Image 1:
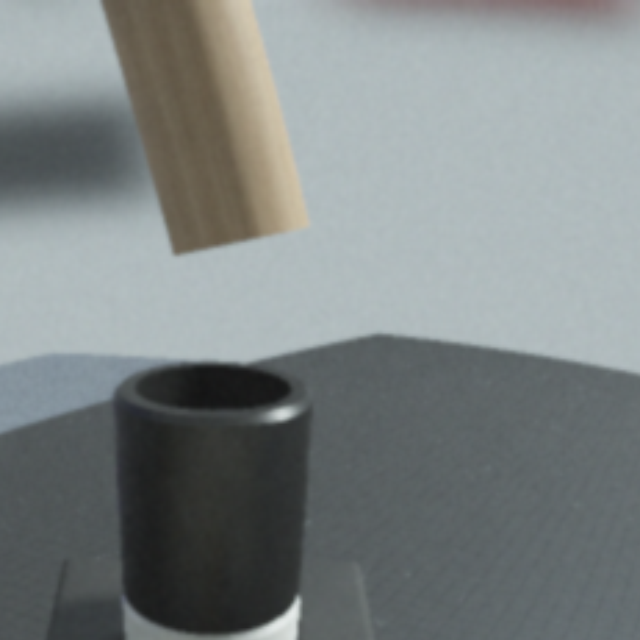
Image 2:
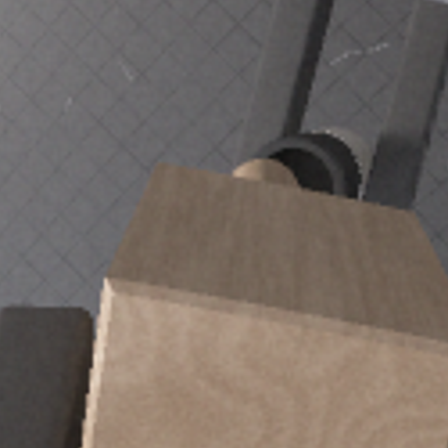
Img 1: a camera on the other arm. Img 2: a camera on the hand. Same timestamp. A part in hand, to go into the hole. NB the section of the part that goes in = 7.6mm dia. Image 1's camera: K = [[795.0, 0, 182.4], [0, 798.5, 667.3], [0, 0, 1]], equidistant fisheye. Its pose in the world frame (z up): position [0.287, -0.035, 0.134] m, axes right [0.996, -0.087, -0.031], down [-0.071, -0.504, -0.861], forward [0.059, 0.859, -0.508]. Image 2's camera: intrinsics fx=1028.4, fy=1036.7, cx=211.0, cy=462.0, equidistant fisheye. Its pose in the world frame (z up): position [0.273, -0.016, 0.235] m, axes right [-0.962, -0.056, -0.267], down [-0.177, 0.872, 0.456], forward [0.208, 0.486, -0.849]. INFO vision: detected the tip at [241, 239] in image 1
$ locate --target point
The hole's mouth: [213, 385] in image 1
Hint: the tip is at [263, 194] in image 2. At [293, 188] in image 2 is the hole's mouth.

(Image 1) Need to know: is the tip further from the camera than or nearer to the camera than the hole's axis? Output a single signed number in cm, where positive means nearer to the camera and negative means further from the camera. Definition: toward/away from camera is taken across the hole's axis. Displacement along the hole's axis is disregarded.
-0.03
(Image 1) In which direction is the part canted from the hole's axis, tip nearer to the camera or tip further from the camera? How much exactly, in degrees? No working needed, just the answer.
Nearer, 5°
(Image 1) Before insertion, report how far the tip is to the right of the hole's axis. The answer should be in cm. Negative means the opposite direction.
+0.15
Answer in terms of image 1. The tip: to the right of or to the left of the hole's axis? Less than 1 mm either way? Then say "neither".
Right
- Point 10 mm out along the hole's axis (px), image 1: [213, 213]
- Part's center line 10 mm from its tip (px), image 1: [195, 69]
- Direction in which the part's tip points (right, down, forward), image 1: [0.25, 0.82, 0.51]
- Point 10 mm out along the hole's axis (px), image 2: [274, 197]
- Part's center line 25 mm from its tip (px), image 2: [262, 269]
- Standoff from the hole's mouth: 0.85 cm
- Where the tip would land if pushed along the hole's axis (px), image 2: [280, 187]
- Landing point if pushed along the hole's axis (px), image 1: [238, 384]
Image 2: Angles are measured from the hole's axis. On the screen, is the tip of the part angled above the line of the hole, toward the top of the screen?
Yes
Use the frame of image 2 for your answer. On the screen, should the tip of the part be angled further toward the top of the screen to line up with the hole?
No
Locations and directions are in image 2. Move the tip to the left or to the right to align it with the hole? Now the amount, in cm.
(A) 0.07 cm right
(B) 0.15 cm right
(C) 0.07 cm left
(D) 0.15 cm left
B
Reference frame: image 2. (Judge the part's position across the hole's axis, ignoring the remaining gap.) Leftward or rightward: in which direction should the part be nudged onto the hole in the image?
Rightward
